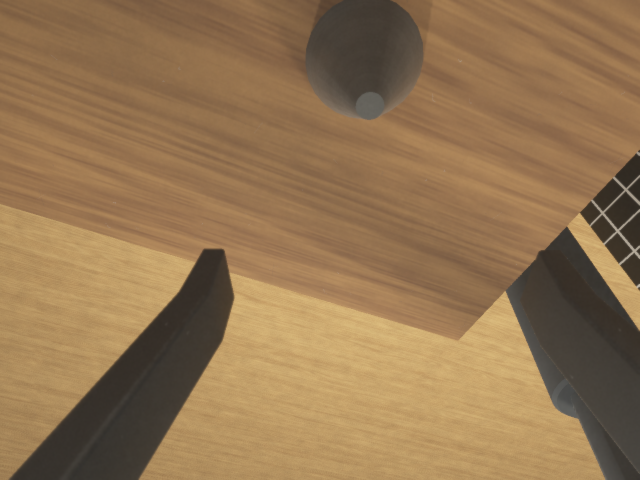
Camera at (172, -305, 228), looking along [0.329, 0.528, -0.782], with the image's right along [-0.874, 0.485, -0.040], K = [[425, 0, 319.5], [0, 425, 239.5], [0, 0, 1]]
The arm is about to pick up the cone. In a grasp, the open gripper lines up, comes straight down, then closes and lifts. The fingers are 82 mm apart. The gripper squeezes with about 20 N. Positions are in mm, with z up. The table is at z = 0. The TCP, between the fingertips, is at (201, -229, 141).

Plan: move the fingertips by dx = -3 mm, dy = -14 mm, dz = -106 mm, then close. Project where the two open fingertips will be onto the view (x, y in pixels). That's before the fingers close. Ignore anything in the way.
(266, 94) and (448, 91)

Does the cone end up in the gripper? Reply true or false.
true

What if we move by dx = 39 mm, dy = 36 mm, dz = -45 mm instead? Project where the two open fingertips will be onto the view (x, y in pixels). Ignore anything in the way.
(229, 288) and (418, 290)

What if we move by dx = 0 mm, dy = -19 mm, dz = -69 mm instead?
(237, 120) and (454, 118)
